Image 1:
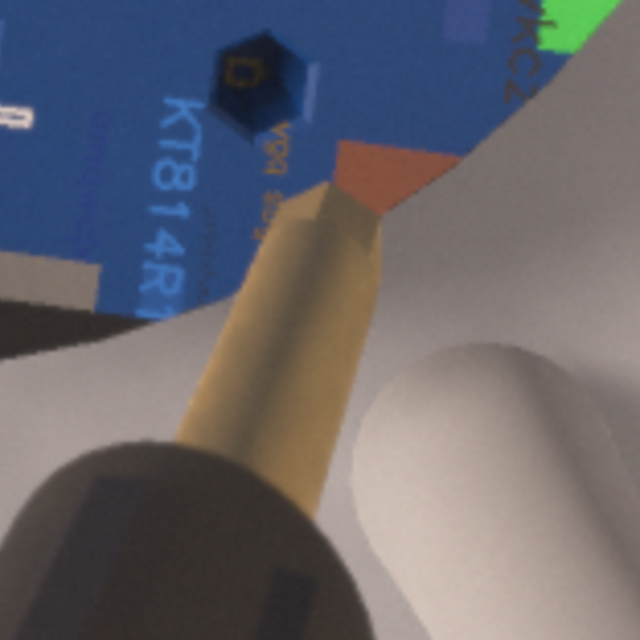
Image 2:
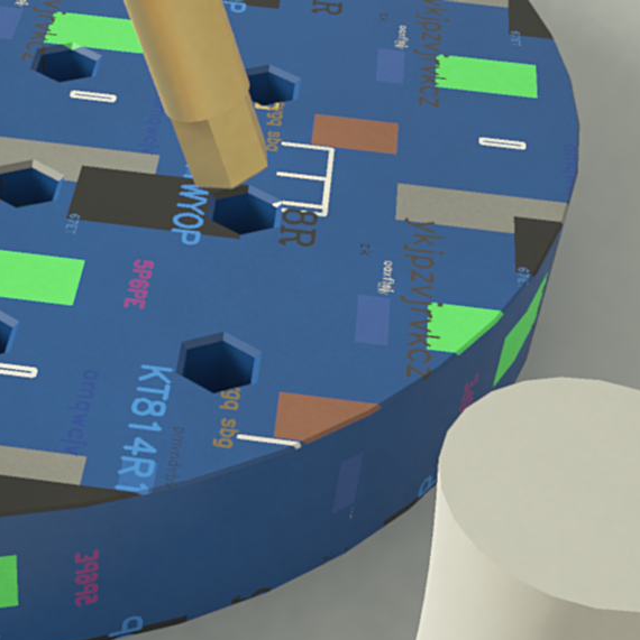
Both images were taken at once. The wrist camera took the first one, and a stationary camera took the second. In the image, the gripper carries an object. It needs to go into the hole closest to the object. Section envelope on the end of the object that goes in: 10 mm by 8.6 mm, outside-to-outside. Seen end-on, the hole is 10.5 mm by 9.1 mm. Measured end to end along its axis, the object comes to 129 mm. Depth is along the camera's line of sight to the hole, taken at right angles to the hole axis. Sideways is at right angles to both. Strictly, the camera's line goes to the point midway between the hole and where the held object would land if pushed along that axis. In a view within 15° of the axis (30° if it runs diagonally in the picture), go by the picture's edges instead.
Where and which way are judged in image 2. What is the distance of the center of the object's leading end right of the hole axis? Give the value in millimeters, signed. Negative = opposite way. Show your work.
Leading end at (232, 168), hole at (219, 362)
Gap along the axis ≈ 31.6 mm
Pushed straight in, it lands at (215, 367)
Its miss has a component of 3.5 px left
Scale that way ≈ 7.64 px/mm
Offset = 3.5 / 7.64 = 0.5 mm
Answer: -0.5
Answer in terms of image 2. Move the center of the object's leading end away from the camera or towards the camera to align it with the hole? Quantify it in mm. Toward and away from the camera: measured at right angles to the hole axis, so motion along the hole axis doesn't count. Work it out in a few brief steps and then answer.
Image 2: leading end at (232, 168), hole at (219, 362)
Image 1: leading end at (331, 237), hole at (263, 87)
Let g be the gap along the axis, d the offset away from image 2's camera, and s the offset to the right in image 2
s ≈ -0.5 mm
In image 2 it looks 22.6 mm out along the axis: 0.74 g + 0.67 d = 22.6
In image 1 it looks 13.1 mm out along the axis: 0.39 g - 0.77 d + 0.5 s = 13.1
Solving: g = 31.7 mm, d = -1.3 mm
Answer: away, 1.3 mm
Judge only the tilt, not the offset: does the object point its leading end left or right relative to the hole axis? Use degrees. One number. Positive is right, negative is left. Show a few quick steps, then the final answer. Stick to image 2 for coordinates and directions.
Leading end at (232, 168)
20 mm back along its center line: (179, 19)
If it were straight, that would be at (245, 16)
The difference has a component of 65.8 px left
At about 9.22 px/mm, that's 65.8 / 9.22 = 7.1 mm
Its rear end leans asin(7.1 / 20) = 21° that way, so its leading end points right
Answer: +21
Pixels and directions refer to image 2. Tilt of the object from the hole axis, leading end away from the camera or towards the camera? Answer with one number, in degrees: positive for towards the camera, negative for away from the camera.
+2
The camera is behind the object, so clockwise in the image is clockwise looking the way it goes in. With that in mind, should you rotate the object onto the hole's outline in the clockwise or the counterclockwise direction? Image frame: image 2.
Rotate it in the clockwise direction.
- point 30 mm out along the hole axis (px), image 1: (333, 217)
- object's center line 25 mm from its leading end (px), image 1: (288, 356)
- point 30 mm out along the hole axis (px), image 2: (235, 175)
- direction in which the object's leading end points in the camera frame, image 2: [0.31, 0.71, 0.63]
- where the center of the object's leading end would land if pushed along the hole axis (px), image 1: (258, 97)
